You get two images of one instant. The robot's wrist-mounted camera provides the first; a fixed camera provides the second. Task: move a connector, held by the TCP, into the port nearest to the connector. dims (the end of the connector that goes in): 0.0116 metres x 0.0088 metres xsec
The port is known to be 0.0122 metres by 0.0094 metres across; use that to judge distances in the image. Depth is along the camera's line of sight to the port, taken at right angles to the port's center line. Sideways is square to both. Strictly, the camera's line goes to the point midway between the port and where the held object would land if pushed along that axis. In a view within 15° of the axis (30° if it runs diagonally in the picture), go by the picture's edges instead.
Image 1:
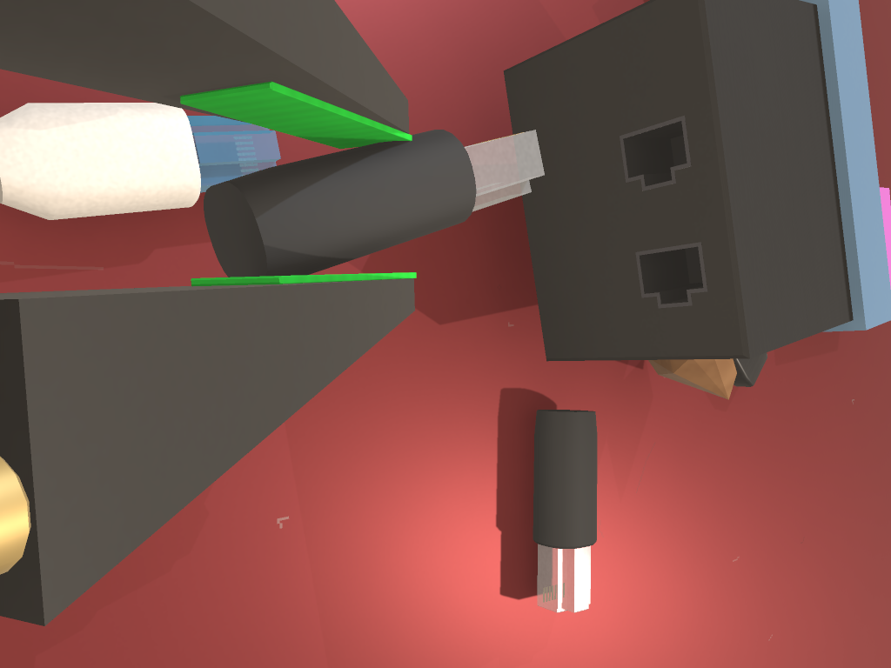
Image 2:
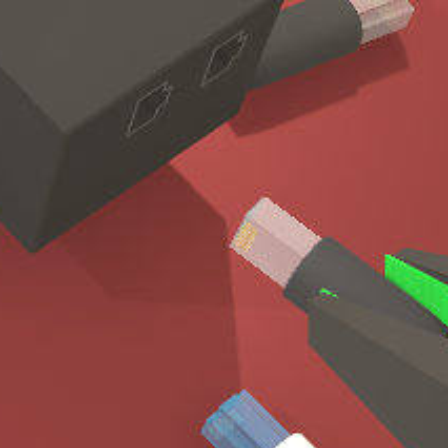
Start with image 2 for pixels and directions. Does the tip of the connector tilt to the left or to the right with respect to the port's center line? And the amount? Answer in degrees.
8 degrees left
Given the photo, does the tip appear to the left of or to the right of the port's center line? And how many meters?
0.0015 m left
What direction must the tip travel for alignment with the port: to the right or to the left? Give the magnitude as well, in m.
0.0015 m right
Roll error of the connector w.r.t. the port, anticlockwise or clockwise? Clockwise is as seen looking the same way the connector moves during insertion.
clockwise
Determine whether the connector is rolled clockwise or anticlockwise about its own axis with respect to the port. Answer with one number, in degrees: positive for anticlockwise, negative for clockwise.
-5
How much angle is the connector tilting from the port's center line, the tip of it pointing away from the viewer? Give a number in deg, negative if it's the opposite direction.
-6
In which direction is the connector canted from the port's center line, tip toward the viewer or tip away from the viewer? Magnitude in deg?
6 degrees toward
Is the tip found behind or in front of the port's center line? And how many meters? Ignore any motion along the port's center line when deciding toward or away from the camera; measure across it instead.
0.0025 m behind
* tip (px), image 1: (513, 157)
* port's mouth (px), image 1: (654, 150)
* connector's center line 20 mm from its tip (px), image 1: (413, 186)
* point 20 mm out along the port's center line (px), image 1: (580, 152)
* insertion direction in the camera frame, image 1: [0.77, -0.17, 0.61]
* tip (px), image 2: (246, 221)
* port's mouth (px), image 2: (146, 109)
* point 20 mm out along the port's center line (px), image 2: (210, 173)
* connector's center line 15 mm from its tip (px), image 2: (304, 264)
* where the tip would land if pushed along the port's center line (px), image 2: (144, 117)
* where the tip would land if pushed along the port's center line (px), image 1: (640, 154)
